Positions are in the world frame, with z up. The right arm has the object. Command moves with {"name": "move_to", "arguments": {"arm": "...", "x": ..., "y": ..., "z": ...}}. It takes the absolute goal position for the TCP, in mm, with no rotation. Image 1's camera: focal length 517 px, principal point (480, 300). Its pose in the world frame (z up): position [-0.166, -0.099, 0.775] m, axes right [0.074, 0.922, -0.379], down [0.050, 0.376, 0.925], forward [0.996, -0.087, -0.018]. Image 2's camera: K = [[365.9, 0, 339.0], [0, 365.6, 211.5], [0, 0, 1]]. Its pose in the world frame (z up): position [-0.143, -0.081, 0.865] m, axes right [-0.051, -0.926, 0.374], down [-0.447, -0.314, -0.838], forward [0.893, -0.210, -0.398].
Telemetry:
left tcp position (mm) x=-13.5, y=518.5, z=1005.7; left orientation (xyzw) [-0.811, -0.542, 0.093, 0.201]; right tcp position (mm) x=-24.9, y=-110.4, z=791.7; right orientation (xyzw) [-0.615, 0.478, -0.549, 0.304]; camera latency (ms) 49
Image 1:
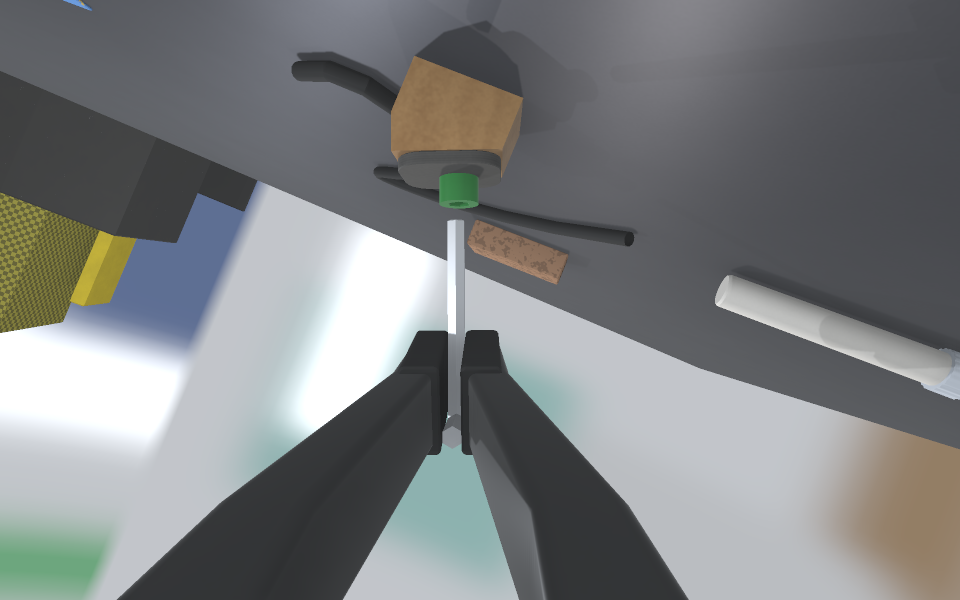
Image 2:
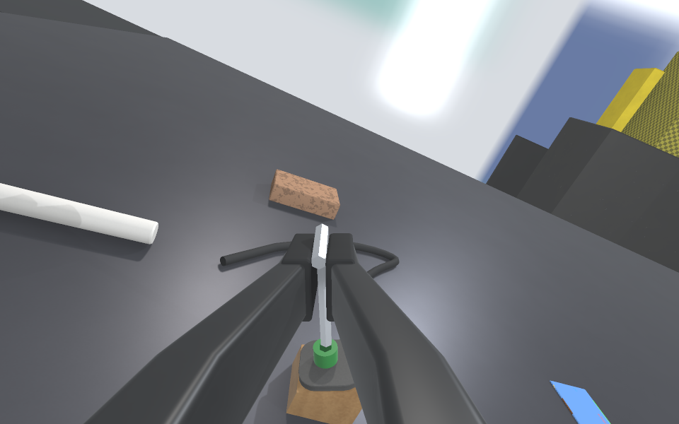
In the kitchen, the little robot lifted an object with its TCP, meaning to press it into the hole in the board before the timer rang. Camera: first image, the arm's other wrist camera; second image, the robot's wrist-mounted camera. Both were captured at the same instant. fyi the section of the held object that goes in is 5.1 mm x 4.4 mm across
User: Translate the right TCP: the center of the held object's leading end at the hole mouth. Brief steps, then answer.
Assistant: Now at x=-24.9, y=-110.4, z=791.7
Move by x=2.9, y=-1.5, z=-4.9
x: -24.9 + 2.9 = -22.0
y: -110.4 - 1.5 = -111.9
z: 791.7 - 4.9 = 786.8
Final answer: {"name": "move_to", "arguments": {"arm": "right", "x": -22.0, "y": -111.9, "z": 786.8}}
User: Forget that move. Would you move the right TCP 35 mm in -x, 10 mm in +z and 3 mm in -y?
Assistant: {"name": "move_to", "arguments": {"arm": "right", "x": -59.9, "y": -113.4, "z": 801.7}}
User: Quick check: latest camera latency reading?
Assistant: 49 ms
